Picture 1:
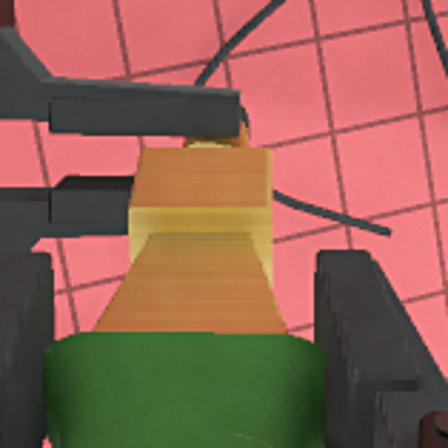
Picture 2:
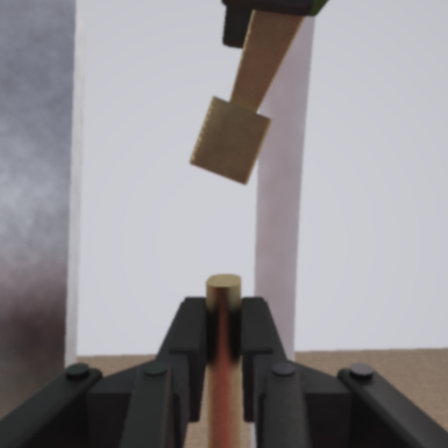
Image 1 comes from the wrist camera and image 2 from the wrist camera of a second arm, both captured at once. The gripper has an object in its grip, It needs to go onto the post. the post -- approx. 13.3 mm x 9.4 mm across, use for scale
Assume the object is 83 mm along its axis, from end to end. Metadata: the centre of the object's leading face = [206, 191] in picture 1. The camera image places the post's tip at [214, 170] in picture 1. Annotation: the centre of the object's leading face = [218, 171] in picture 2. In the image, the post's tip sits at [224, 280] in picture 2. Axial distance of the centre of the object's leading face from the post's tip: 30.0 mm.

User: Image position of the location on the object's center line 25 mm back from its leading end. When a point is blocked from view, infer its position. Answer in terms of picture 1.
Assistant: [198, 289]
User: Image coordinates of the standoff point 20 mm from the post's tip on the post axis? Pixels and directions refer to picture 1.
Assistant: [212, 189]
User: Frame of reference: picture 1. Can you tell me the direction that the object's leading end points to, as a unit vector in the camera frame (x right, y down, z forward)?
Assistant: [0.05, -0.46, 0.89]
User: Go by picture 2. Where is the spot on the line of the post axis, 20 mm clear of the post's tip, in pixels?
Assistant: [223, 208]
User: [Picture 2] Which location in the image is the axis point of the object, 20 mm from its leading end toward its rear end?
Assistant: [246, 97]
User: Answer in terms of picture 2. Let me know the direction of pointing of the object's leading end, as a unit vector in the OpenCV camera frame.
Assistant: [-0.36, 0.91, 0.21]
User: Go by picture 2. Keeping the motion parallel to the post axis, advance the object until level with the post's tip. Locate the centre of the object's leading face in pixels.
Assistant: [218, 280]
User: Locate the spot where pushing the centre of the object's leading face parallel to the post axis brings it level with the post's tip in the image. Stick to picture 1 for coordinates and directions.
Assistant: [209, 162]
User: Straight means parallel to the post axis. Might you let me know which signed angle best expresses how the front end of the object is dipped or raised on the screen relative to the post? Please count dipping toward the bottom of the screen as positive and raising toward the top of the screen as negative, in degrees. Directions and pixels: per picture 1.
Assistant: -20.9°
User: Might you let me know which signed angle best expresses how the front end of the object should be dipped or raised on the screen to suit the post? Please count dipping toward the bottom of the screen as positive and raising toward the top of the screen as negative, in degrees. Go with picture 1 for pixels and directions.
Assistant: +20.9°
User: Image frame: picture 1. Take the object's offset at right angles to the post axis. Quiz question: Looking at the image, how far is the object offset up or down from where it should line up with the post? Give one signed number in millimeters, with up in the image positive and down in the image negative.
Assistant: +1.5 mm
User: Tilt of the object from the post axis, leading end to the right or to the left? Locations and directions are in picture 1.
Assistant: right
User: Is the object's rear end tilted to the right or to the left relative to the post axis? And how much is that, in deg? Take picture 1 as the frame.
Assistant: 1.6 degrees left
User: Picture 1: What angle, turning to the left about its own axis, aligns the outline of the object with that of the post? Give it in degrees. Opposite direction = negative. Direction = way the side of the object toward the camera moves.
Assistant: -10.3
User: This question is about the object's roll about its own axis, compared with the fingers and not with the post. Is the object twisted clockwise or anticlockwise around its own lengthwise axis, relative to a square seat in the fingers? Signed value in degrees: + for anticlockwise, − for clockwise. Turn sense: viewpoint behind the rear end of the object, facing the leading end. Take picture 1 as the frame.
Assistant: +0.8
